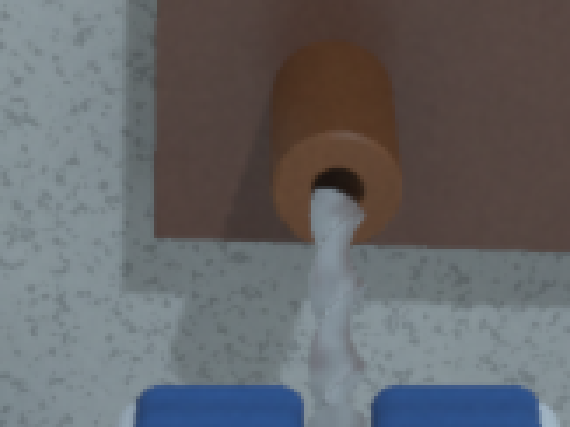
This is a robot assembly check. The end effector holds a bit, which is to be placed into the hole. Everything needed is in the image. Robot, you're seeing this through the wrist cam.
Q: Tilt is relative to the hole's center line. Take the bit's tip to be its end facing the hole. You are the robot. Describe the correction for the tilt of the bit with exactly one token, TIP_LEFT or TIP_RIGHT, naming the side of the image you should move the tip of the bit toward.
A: TIP_LEFT
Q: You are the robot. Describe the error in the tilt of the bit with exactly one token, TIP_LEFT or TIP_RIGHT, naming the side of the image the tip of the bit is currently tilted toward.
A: TIP_RIGHT
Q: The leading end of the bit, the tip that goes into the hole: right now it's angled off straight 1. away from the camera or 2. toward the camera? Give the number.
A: 2
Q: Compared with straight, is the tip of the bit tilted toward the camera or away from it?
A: The tip is tilted 2° toward the camera.
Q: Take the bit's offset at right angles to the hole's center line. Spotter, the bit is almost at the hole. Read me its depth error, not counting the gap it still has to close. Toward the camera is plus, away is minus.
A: +5.2 mm
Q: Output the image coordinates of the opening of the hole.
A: (337,192)
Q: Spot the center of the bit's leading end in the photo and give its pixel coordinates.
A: (337,203)
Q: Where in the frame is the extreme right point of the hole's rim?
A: (363,191)
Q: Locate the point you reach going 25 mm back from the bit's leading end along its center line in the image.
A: (337,389)
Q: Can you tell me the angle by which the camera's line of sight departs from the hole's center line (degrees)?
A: 27°
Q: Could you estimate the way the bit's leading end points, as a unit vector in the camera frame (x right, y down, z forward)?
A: [0.00, -0.54, 0.84]
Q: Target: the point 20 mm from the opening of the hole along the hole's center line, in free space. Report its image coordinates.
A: (344,317)
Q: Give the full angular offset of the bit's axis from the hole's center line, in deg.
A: 3°
